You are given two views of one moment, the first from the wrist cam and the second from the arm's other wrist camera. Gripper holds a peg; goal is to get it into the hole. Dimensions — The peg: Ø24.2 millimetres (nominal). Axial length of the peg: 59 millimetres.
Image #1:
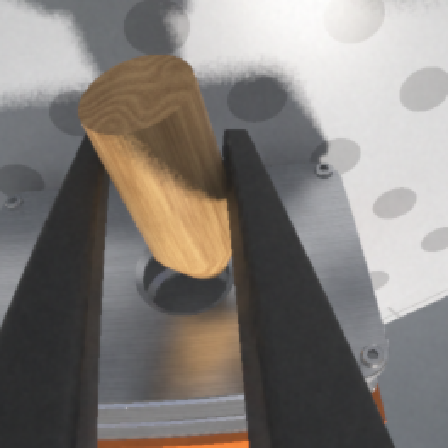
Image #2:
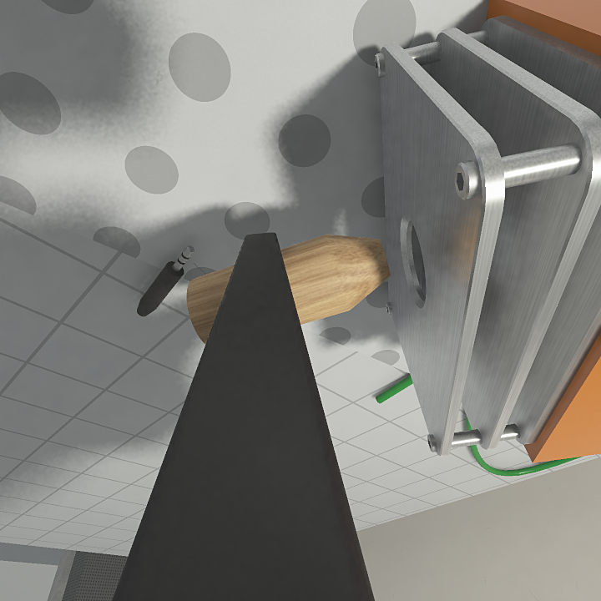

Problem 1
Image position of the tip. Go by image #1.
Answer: [207, 261]
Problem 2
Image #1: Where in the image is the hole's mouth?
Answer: [185, 271]
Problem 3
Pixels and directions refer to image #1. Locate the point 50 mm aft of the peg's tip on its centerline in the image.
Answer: [149, 125]
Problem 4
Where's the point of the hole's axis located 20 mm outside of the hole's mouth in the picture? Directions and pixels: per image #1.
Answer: [176, 228]
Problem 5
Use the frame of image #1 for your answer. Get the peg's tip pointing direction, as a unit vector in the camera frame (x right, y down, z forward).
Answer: [0.24, 0.67, 0.71]
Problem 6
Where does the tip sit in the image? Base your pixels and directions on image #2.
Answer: [385, 257]
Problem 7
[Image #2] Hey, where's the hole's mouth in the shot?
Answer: [411, 262]
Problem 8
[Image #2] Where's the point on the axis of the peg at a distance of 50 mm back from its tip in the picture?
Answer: [232, 305]
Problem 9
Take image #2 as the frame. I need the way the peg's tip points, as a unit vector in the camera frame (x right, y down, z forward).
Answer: [0.94, -0.29, -0.20]
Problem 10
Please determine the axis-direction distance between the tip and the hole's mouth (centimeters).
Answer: 0.89 cm
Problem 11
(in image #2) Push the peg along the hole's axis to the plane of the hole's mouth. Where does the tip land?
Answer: [415, 251]
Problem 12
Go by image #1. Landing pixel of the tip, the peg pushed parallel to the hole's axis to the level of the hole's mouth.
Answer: [210, 279]
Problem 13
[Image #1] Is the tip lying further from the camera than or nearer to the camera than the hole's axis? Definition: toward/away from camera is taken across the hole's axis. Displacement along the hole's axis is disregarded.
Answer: nearer
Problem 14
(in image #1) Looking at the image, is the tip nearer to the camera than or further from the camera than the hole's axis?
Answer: nearer
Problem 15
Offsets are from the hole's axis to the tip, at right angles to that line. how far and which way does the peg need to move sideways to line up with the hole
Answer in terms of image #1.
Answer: 6.7 mm left
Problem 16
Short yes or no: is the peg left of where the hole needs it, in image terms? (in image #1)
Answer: No
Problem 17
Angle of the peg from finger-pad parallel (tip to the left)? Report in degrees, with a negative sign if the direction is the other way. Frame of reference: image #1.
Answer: -17
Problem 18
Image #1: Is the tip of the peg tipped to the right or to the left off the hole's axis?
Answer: right
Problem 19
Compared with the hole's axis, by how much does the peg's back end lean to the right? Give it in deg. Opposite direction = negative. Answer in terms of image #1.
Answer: -9
